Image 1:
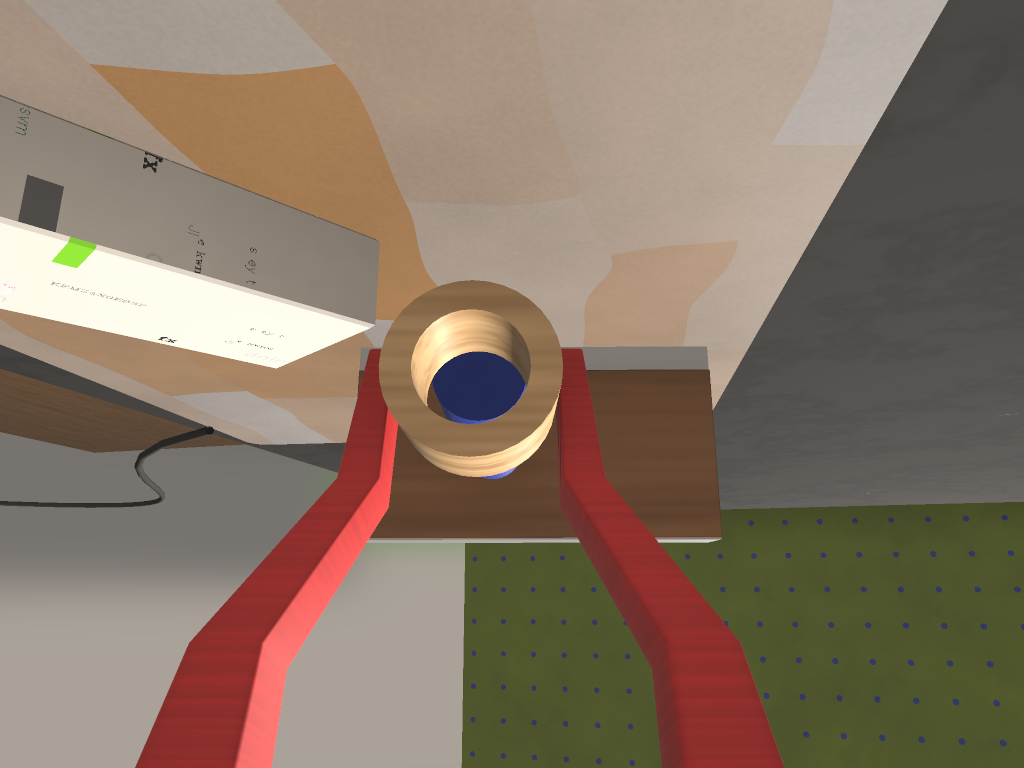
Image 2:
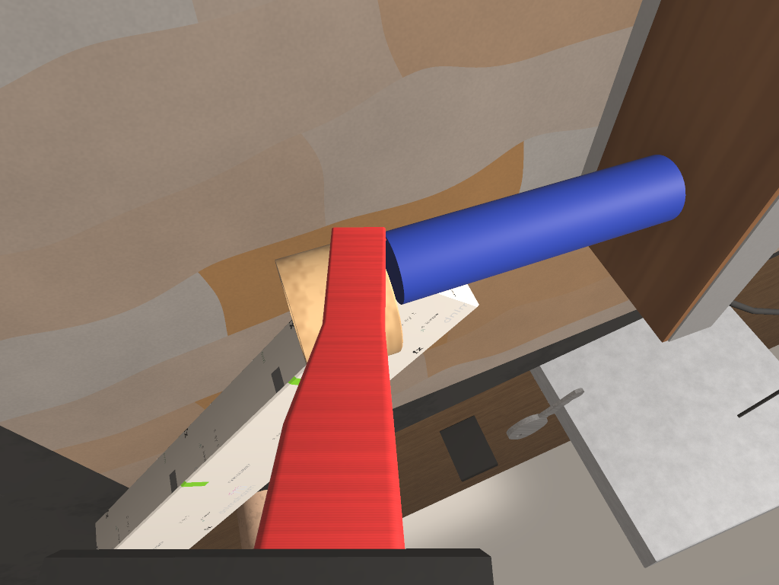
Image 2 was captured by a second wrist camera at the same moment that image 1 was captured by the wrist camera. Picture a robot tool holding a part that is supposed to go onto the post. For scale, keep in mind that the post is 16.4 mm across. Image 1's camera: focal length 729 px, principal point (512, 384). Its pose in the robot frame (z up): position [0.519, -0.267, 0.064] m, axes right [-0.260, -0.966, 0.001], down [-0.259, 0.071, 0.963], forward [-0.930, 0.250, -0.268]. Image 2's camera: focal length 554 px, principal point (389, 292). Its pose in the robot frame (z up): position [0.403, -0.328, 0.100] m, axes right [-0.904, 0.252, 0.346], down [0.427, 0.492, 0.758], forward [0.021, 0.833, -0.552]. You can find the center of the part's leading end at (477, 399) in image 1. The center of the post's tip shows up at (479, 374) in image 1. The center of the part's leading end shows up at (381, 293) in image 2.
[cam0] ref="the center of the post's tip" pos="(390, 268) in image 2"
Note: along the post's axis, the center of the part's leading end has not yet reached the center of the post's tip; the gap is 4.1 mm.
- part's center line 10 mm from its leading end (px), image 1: (474, 383)
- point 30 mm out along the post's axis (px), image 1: (467, 311)
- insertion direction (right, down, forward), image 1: [0.01, 0.27, 0.96]
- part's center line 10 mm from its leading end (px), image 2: (336, 307)
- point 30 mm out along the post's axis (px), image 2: (255, 309)
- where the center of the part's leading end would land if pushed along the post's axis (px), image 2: (399, 287)
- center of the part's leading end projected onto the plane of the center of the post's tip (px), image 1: (478, 405)
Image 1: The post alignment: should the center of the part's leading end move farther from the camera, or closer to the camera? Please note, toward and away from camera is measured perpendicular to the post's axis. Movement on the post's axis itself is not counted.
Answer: farther
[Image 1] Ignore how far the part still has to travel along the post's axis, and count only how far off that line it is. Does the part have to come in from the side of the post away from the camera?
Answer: No
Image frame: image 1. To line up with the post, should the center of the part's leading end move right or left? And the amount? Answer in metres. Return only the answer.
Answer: 0.001 m right
